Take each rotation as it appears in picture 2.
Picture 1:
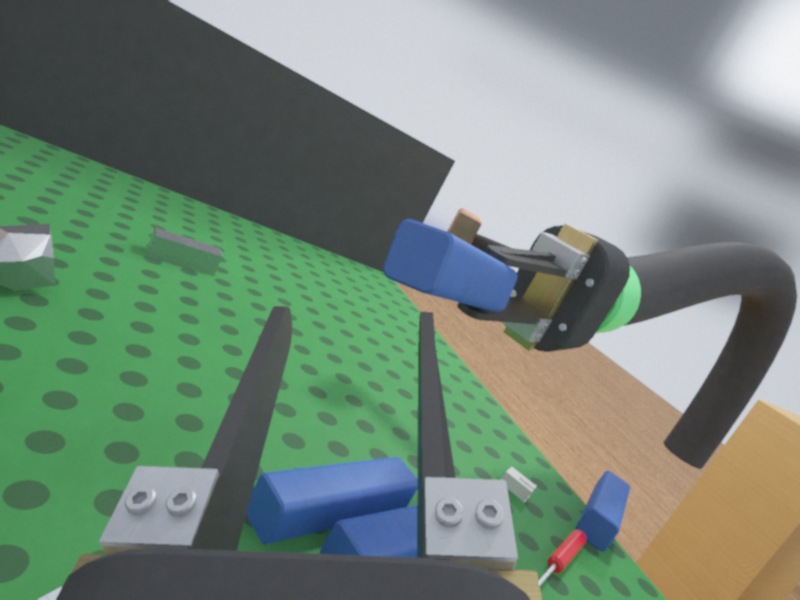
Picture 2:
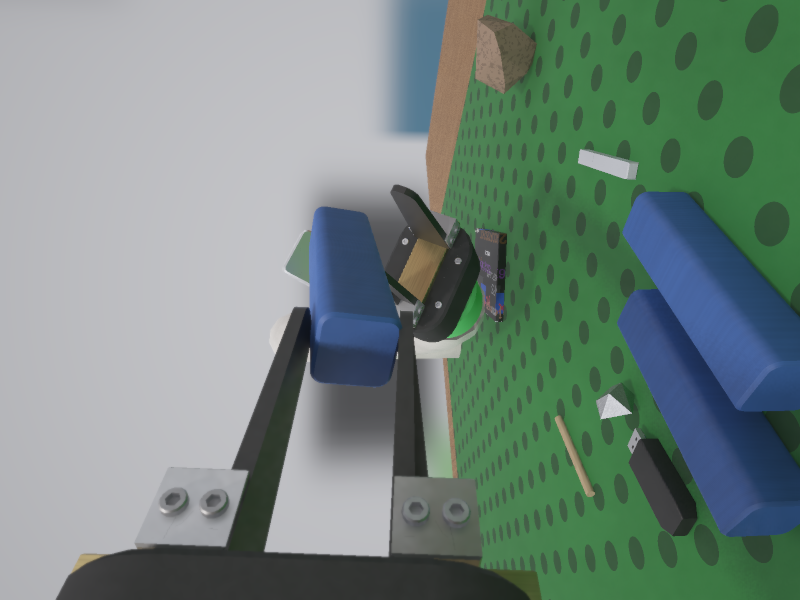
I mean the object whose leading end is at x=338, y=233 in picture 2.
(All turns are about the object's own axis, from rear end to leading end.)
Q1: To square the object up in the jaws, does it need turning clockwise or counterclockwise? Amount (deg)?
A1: Counterclockwise, 10.5 degrees

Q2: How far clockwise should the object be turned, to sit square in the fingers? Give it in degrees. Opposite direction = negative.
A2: -10.5

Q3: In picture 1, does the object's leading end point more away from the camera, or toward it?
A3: Toward
